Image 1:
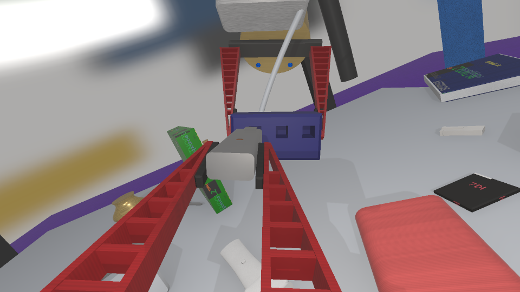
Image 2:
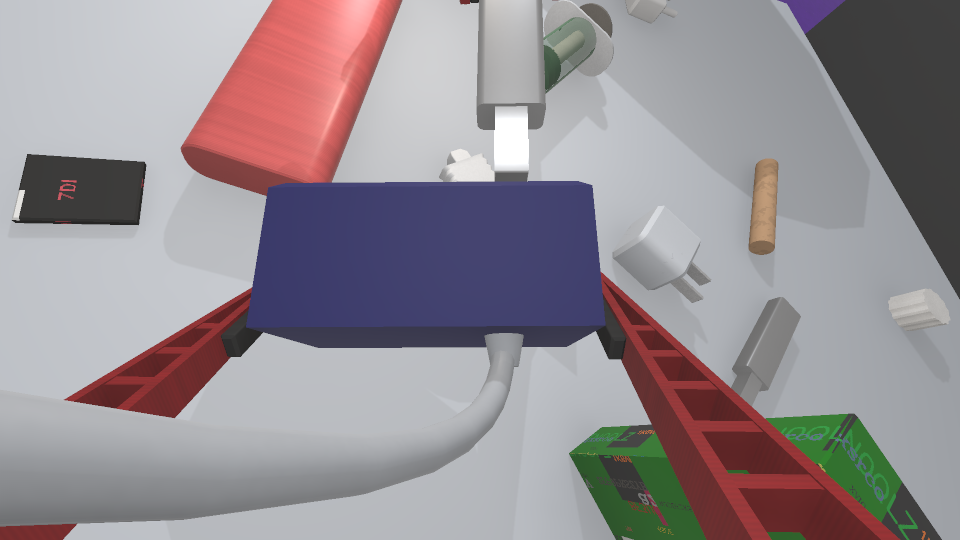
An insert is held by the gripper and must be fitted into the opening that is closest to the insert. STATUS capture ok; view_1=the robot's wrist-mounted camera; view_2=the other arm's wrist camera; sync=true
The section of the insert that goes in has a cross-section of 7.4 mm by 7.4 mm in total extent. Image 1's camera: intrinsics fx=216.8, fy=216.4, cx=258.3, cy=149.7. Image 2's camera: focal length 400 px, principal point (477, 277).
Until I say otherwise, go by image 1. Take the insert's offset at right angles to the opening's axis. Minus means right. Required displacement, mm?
-2 mm
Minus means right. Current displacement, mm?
2 mm
